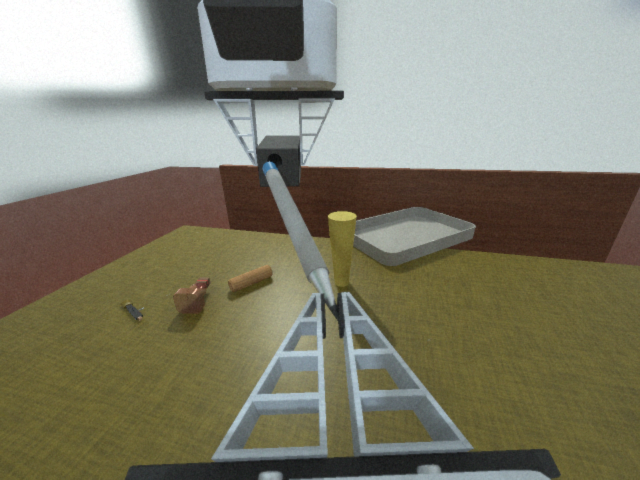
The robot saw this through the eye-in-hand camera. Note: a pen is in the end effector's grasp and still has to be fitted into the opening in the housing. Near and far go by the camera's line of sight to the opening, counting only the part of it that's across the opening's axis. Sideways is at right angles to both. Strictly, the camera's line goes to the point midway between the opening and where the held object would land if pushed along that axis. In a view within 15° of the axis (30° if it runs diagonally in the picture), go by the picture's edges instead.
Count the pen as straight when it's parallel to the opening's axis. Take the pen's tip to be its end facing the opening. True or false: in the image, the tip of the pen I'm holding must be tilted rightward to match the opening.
True
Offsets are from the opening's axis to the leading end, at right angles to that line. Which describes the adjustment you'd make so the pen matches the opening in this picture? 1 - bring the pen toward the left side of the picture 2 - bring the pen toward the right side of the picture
2
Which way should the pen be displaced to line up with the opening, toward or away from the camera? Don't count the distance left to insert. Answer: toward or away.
toward
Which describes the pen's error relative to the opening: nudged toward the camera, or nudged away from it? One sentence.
It's nudged away from the camera.
